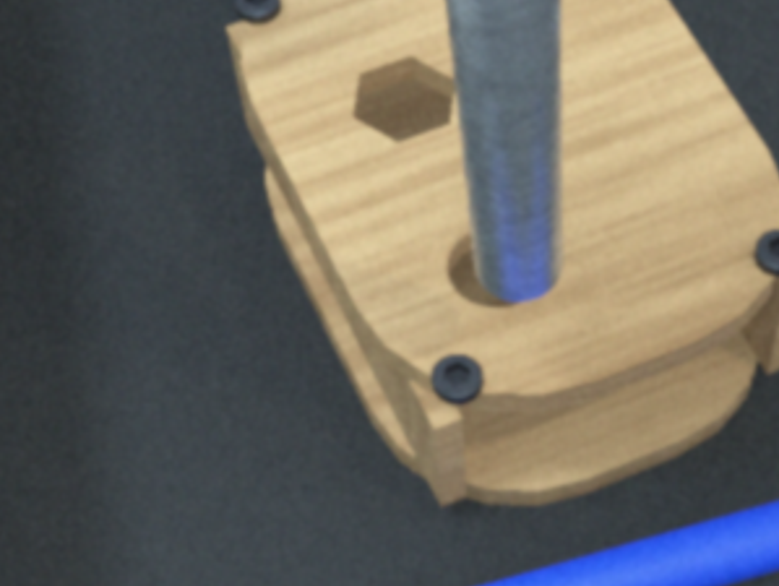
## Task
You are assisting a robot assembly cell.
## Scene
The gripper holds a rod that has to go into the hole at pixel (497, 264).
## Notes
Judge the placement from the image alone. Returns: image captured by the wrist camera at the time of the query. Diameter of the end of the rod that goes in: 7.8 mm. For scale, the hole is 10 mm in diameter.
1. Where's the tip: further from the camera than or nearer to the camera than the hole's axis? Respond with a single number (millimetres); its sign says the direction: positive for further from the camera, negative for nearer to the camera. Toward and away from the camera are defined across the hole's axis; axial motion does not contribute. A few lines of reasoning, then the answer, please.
Tip at [519, 266], hole at [497, 264]
Gap along the axis ≈ 17.8 mm
Pushed straight in, it lands at [518, 376]
Its miss has a component of 112.6 px nearer to the camera
Scale that way ≈ 8.46 px/mm
Offset = 112.6 / 8.46 = 13.3 mm
Final answer: -13.3
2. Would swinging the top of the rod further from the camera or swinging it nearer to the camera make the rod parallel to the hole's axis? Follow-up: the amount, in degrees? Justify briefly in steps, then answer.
Tip at [519, 266]
30 mm back along its center line: [506, 58]
If it were straight, that would be at [519, 14]
The difference has a component of 41.8 px nearer to the camera
At about 10.74 px/mm, that's 41.8 / 10.74 = 3.9 mm
Its top leans asin(3.9 / 30) = 7° that way, so its tip points further from the camera
Final answer: 7° further
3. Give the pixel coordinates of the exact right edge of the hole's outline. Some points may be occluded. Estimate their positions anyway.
[547, 263]
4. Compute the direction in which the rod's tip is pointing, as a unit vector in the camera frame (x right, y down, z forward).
[0.02, 0.30, 0.95]
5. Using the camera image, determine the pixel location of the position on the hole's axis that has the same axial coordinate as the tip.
[495, 146]
